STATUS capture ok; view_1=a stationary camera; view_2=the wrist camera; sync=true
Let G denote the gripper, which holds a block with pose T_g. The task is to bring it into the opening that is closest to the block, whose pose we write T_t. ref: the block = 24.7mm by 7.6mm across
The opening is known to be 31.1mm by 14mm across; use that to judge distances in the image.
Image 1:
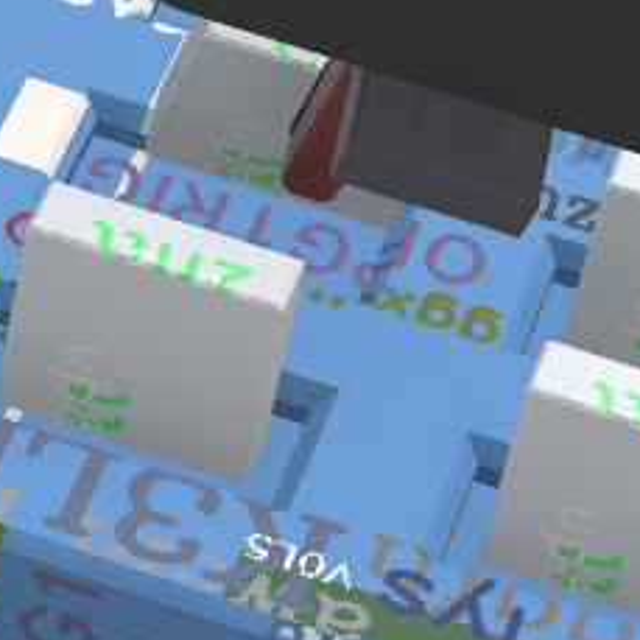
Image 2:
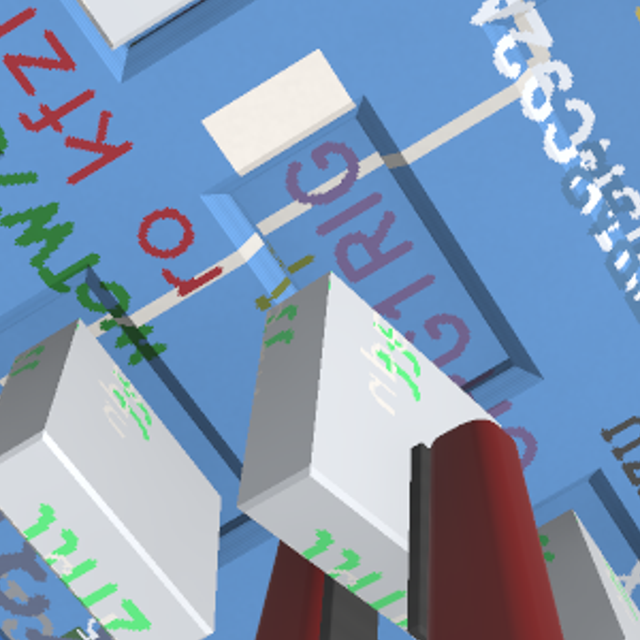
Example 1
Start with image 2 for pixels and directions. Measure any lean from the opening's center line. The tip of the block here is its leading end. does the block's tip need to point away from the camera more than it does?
yes

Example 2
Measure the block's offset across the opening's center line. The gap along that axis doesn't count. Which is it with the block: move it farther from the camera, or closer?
Move it closer to the camera, 4.3 mm.

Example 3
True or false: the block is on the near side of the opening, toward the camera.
False

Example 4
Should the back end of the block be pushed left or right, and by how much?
Right, 10°

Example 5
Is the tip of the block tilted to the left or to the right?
The tip is tilted to the right.

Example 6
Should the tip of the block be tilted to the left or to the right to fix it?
The tip should be tilted to the left.

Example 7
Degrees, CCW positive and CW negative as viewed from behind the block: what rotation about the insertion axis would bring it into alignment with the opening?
-9°

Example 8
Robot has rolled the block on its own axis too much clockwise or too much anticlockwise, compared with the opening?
anticlockwise

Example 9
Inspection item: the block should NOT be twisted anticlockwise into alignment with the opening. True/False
True
